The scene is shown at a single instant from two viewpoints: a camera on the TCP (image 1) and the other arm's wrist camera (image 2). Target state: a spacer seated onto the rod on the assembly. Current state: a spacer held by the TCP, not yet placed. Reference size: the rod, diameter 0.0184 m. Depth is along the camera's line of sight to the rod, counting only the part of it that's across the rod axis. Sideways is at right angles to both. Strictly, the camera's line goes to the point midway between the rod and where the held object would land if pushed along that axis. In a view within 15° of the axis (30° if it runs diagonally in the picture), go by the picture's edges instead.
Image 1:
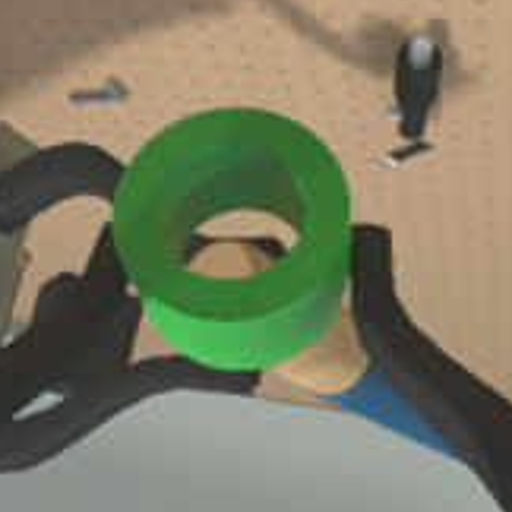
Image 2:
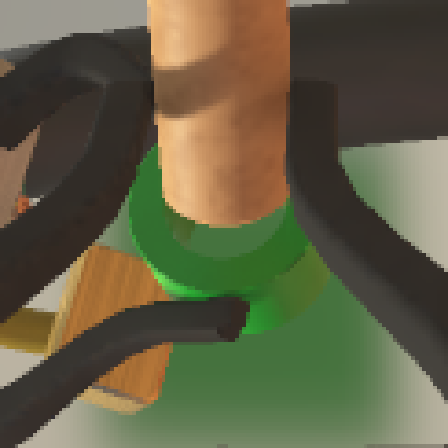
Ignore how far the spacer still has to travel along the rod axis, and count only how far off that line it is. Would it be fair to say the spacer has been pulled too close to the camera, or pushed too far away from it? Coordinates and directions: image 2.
pushed
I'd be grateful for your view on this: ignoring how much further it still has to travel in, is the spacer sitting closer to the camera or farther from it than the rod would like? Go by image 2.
farther
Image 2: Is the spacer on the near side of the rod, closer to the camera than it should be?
No
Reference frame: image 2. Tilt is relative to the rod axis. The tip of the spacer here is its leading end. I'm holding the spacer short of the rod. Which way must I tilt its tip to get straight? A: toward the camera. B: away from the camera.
B
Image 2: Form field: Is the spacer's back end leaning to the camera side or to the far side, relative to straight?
The back end leans 30° to the far side.
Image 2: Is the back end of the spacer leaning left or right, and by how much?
Right, 8°
